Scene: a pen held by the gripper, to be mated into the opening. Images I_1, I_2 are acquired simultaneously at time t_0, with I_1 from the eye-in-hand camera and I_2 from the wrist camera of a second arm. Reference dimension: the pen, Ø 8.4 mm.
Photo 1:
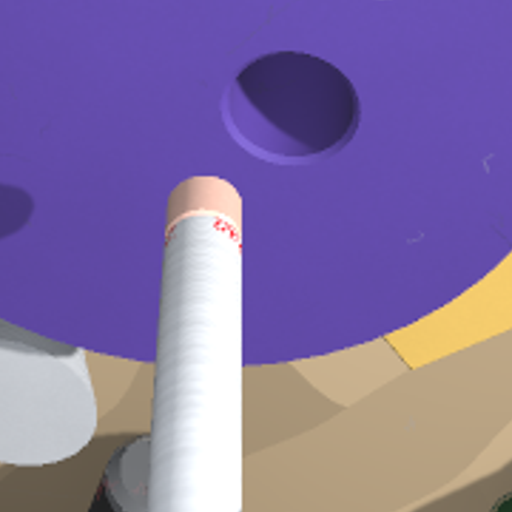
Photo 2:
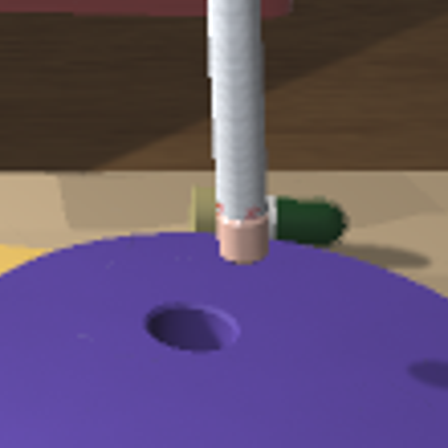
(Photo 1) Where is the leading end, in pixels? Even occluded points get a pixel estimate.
[204, 202]
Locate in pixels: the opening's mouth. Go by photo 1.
[290, 110]
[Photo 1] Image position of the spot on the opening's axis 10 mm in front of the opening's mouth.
[282, 160]
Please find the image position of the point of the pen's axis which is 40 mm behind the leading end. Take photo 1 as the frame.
[195, 448]
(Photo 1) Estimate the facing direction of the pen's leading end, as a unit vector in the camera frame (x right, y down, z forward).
[-0.08, -0.62, 0.78]
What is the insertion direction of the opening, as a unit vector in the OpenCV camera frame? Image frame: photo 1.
[0.03, -0.68, 0.73]
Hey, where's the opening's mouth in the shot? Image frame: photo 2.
[191, 326]
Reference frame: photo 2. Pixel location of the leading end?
[244, 255]
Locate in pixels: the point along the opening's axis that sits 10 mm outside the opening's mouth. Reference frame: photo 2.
[196, 275]
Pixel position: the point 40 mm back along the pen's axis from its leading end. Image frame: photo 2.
[234, 33]
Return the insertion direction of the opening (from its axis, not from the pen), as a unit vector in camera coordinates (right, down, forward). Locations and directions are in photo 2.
[-0.05, 0.95, 0.31]
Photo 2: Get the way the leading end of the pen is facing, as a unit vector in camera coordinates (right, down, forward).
[0.08, 0.95, 0.30]
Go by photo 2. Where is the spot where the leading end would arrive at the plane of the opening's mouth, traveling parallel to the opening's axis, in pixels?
[235, 340]
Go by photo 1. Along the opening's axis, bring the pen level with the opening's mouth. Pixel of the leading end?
[222, 117]
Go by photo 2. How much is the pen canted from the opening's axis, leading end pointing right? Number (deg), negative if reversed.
8
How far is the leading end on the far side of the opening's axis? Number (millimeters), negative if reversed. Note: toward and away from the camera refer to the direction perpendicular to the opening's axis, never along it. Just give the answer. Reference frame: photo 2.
-3.1
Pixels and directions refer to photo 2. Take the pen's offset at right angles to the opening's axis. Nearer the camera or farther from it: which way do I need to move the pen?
Farther from it.
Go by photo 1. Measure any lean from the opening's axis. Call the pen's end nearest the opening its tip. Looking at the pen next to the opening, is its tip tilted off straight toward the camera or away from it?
Its tip is tilted off away from the camera.
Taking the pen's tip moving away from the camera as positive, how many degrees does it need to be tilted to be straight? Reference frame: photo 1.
-6°
